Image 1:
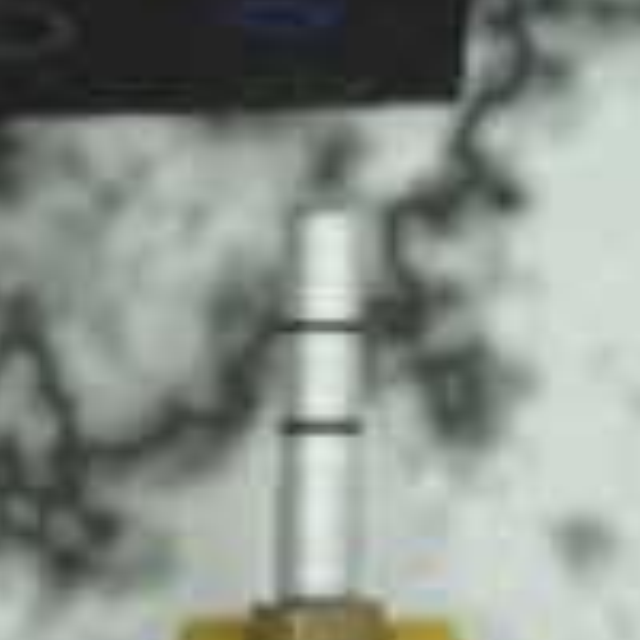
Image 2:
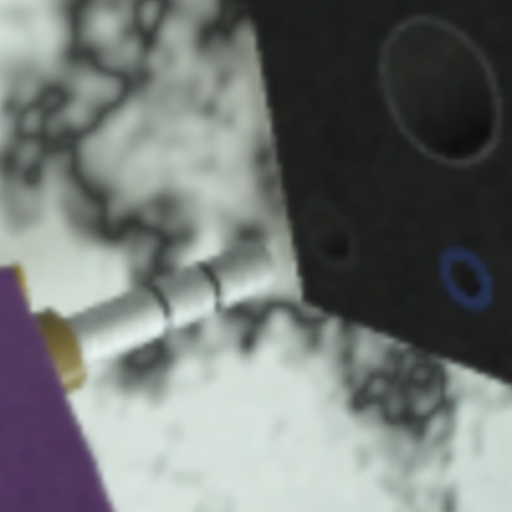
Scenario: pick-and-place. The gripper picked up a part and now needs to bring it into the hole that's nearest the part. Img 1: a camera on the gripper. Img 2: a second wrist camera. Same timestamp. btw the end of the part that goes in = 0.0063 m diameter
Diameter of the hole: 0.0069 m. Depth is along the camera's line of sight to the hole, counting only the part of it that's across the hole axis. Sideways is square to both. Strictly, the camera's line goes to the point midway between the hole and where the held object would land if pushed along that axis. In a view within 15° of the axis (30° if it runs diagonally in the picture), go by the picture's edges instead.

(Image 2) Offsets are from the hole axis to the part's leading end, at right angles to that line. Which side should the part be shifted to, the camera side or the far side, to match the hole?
The camera side, 2.6 mm.
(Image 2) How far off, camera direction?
2.6 mm too far from the camera.
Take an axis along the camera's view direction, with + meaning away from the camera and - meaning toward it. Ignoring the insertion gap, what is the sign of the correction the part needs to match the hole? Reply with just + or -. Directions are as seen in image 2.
-
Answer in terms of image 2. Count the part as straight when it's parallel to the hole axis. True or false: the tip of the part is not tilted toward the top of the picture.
True
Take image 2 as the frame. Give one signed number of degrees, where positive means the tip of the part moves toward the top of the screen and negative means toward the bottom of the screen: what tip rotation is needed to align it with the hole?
2
